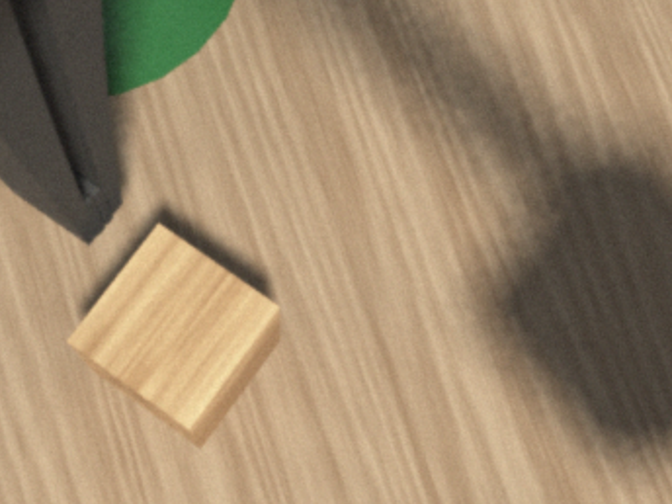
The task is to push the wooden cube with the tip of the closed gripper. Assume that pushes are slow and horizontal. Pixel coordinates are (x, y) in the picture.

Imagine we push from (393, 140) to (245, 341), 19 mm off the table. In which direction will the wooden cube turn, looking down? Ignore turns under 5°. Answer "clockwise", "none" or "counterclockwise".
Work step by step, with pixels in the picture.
In the picture, it goes mostly down.
The center of mass is at (180, 341). Projected to the push's height, it's at (177, 334).
The push's line passes right of the center of mass.
Pushing down, right of the center of mass, turns it clockwise.
Answer: clockwise
